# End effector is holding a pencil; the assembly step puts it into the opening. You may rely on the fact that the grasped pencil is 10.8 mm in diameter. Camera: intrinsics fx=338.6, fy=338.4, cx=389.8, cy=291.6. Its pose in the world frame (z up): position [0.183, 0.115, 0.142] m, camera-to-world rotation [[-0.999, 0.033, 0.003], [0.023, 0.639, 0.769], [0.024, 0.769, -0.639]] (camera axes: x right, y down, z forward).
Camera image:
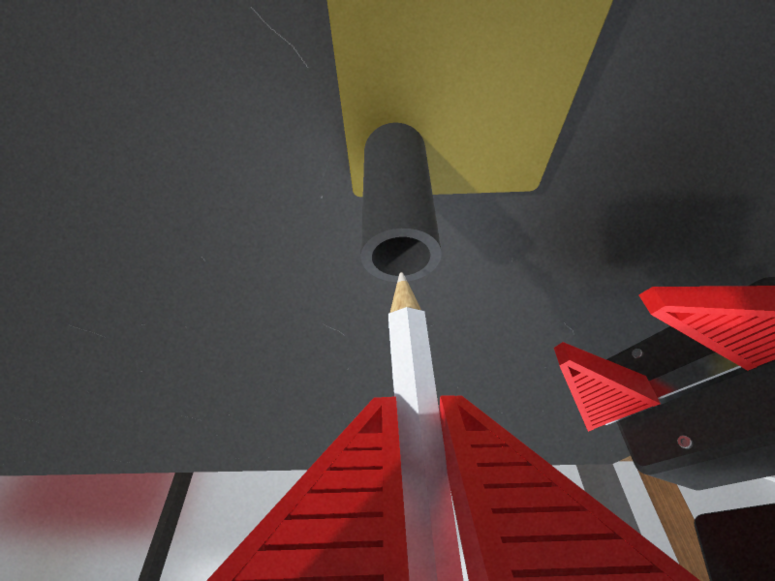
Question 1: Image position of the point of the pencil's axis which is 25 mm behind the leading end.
(410, 355)
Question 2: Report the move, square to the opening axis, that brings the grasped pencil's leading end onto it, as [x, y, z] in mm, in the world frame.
[-0.2, 1.4, -0.1]
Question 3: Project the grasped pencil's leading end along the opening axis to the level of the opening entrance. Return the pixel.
(400, 254)
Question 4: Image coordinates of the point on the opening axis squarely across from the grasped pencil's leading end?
(402, 276)
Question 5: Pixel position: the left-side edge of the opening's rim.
(371, 259)
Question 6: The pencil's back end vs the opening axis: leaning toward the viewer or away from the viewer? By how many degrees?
3 degrees away
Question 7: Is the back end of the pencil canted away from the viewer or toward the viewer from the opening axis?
away
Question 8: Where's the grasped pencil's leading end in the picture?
(401, 273)
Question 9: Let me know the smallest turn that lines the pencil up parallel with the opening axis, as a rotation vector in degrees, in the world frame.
[3, 3, 0]
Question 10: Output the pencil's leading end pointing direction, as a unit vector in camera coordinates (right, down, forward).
[-0.07, -0.84, 0.54]
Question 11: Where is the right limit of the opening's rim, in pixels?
(430, 255)
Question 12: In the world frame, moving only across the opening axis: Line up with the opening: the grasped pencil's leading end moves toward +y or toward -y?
+y
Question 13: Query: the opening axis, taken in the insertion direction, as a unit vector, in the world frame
[0.00, -0.07, -1.00]
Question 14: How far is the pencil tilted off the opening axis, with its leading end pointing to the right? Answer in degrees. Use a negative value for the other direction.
-2
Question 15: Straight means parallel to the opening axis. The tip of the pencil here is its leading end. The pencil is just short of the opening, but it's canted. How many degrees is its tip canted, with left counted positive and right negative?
+2°
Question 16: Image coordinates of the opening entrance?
(401, 257)
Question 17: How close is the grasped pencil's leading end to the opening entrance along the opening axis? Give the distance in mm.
7 mm
